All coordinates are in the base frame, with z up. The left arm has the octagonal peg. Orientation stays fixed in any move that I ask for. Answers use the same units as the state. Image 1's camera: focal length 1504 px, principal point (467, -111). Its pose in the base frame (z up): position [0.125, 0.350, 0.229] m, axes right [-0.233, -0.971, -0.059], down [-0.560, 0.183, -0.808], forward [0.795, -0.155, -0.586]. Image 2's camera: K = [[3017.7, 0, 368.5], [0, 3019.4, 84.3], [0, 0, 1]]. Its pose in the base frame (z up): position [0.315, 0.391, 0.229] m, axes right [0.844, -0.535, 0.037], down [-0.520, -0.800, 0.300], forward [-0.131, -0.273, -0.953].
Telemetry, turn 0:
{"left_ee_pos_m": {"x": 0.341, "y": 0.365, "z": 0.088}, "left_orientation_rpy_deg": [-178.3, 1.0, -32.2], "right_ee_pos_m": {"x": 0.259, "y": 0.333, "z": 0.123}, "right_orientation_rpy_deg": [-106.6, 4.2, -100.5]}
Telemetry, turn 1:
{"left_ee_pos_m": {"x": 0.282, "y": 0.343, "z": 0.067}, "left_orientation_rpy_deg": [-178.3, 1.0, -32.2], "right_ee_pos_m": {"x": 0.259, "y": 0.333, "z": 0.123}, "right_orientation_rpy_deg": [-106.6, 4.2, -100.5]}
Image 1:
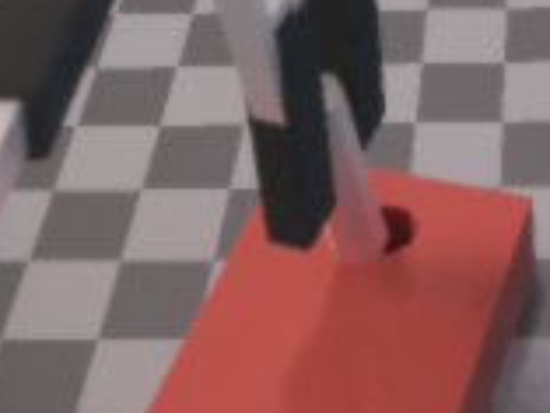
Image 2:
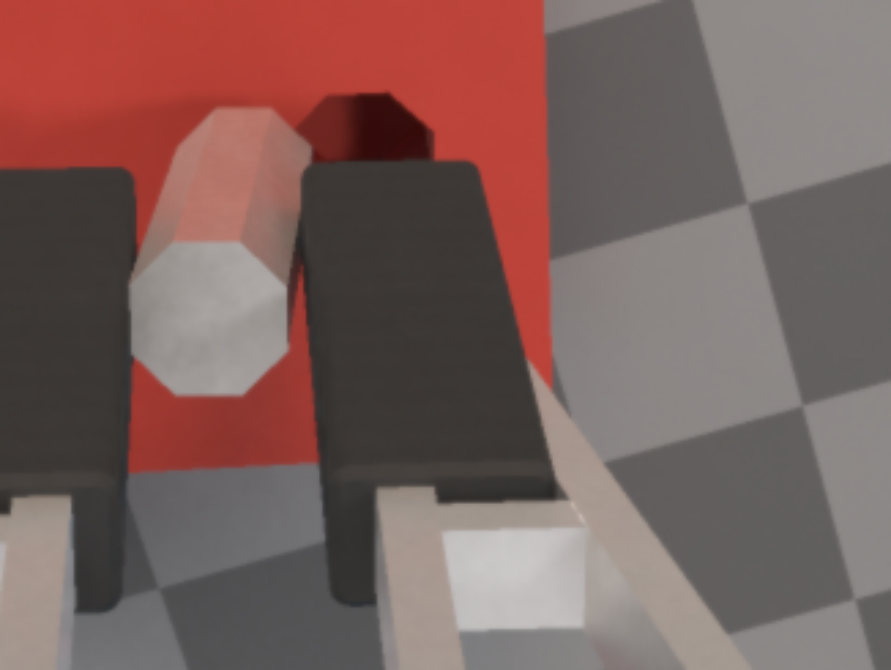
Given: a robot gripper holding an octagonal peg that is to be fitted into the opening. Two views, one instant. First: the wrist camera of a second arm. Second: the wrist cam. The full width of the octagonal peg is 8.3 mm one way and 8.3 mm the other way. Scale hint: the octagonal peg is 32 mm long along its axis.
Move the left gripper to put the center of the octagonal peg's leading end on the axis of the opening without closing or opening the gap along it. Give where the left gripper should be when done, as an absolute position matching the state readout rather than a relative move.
{"x": 0.288, "y": 0.338, "z": 0.067}
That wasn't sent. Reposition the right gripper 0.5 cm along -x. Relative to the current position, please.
{"x": -0.005, "y": 0.000, "z": 0.000}
